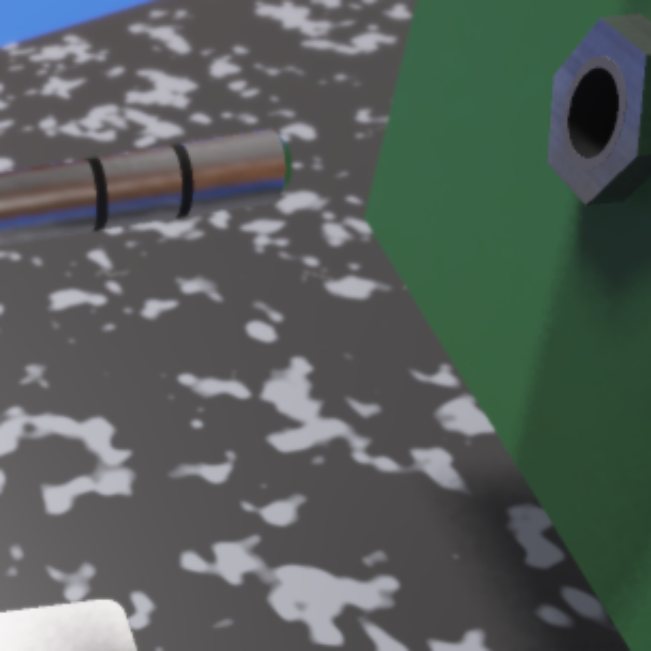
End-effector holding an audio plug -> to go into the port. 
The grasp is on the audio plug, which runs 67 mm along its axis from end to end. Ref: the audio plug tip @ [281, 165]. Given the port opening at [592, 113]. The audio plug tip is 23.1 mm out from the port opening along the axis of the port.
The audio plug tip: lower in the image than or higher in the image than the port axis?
Lower
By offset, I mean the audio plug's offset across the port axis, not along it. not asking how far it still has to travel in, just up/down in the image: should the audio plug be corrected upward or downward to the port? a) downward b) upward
b
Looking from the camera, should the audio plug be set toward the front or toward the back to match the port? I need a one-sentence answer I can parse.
It should be set toward the front.
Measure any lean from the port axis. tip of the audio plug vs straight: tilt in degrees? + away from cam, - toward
+5°
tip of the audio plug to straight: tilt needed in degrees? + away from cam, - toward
-5°
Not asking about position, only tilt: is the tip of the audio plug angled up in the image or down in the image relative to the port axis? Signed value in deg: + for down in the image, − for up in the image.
-3
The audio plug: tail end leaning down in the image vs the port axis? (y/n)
Yes
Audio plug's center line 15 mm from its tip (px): [115, 191]
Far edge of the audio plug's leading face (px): [271, 166]
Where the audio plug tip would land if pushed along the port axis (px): [554, 135]
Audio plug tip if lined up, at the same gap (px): [302, 145]
